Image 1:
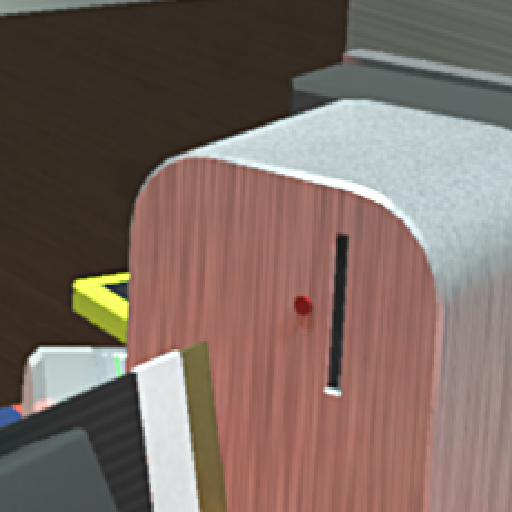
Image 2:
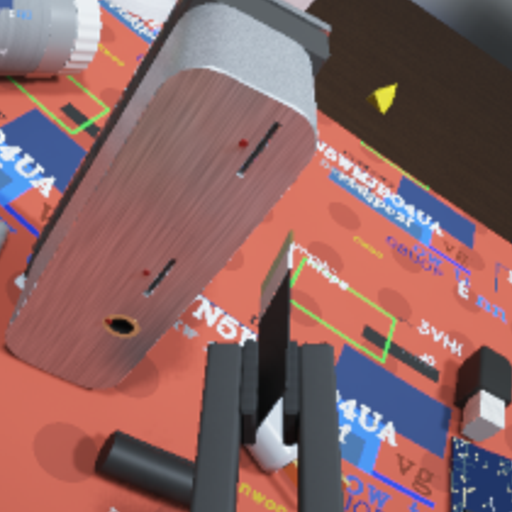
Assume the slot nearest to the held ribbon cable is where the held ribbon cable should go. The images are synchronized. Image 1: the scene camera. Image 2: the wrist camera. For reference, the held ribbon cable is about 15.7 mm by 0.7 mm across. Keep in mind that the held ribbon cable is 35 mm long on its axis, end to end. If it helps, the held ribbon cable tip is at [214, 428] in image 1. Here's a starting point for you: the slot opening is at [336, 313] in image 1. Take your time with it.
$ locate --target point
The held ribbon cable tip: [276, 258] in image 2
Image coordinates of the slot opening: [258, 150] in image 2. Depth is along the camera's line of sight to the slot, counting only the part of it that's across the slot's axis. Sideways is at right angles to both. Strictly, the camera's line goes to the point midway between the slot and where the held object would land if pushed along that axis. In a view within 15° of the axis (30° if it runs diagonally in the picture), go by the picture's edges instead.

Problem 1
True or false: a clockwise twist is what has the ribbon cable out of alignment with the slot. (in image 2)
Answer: False
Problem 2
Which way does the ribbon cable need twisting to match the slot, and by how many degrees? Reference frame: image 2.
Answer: Clockwise, 11.5°
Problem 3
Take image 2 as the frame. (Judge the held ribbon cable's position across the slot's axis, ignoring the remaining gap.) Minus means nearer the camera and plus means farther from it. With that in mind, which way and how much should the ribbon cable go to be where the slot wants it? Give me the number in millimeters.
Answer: -4 mm
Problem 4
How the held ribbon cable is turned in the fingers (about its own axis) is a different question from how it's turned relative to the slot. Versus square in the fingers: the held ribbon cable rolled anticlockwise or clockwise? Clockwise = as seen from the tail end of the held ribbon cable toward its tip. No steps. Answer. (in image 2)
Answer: clockwise
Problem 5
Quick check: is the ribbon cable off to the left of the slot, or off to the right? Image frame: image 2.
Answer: It's off to the right.
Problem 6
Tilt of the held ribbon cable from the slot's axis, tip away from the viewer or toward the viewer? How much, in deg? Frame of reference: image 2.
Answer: away, 1.0°
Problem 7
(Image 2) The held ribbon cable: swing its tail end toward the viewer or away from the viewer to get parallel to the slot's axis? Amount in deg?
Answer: away, 1.0°
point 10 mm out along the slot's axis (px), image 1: [283, 339]
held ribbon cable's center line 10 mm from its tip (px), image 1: [145, 461]
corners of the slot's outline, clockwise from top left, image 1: [335, 234], [347, 237], [337, 392], [325, 389]
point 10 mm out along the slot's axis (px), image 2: [257, 178]
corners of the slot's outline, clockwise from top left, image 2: [275, 122], [280, 125], [242, 176], [237, 174]
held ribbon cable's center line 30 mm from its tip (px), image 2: [269, 386]
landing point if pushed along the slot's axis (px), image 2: [277, 164]
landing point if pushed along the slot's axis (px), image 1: [384, 338]
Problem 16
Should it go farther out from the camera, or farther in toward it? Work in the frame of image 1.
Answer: Farther out from the camera, 4 mm.
